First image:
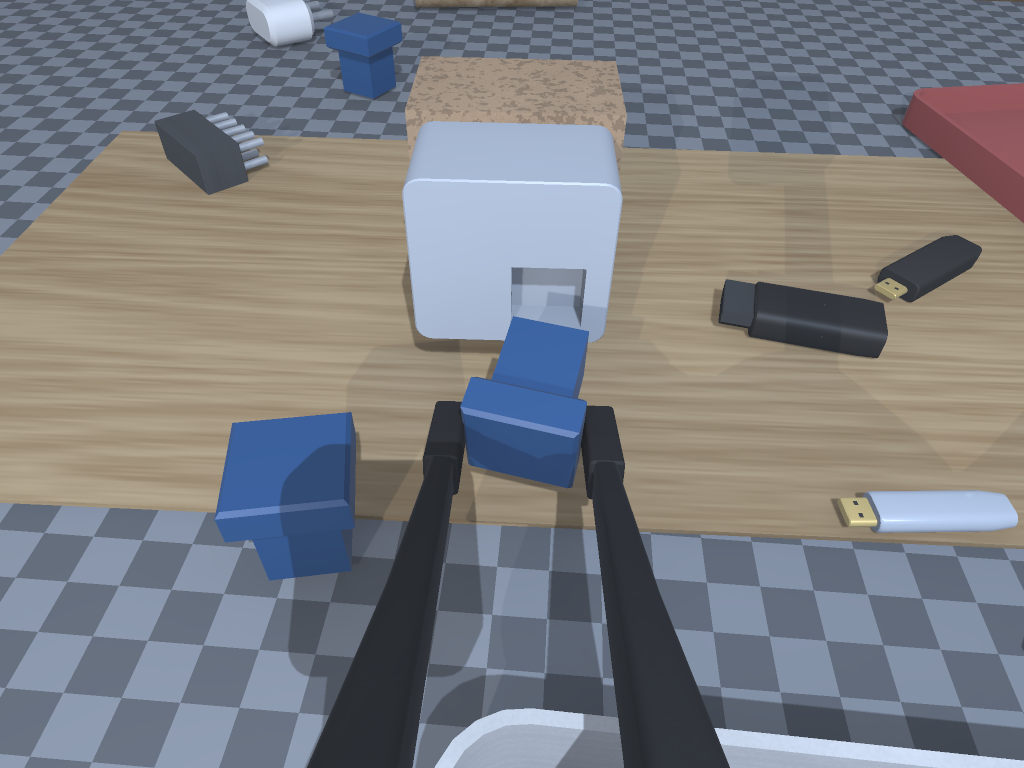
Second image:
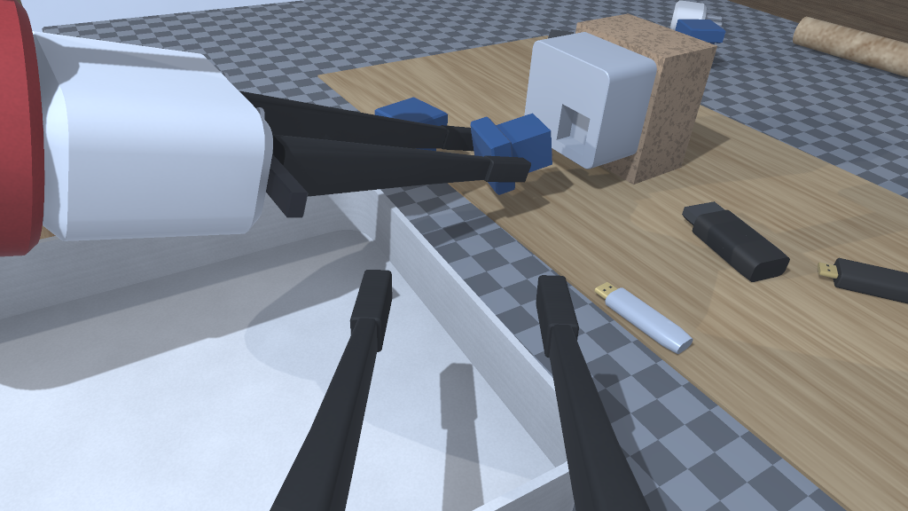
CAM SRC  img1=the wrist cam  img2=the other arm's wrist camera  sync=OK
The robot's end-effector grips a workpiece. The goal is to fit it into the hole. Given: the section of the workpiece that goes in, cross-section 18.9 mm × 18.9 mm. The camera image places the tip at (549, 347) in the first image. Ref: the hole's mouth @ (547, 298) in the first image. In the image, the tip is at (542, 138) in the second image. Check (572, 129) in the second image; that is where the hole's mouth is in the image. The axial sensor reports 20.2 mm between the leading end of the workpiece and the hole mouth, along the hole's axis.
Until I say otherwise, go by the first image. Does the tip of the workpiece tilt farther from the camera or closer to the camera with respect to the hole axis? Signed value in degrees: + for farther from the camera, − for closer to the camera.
-12
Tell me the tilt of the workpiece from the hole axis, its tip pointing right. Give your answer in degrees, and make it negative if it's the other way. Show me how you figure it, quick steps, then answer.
Tip at (549, 347)
30 mm back along its center line: (519, 448)
If it were straight, that would be at (550, 435)
The difference has a component of 31.9 px left
At about 4.41 px/mm, that's 31.9 / 4.41 = 7.2 mm
Its back end leans asin(7.2 / 30) = 14° that way, so its tip points right
Answer: 14
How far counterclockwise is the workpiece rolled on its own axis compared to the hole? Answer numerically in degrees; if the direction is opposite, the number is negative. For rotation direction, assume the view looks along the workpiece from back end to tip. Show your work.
Across its tip, its midline runs from (513, 339) to (586, 354)
Matched to the hole, that would run from (513, 339) to (586, 354)
So it's rolled about 0°
Answer: 0
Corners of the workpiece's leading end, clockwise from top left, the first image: (513, 316), (589, 331), (583, 375), (513, 361)
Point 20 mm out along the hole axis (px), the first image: (548, 346)
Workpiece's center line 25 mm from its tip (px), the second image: (495, 154)
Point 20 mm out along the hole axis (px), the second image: (542, 138)
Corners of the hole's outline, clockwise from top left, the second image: (562, 103), (590, 118), (583, 155), (556, 140)
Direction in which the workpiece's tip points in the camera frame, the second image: [0.92, -0.34, 0.18]
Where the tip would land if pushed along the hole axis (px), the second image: (573, 130)
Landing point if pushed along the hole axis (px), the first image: (548, 298)
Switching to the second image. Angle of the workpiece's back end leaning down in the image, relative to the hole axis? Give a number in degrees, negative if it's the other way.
3
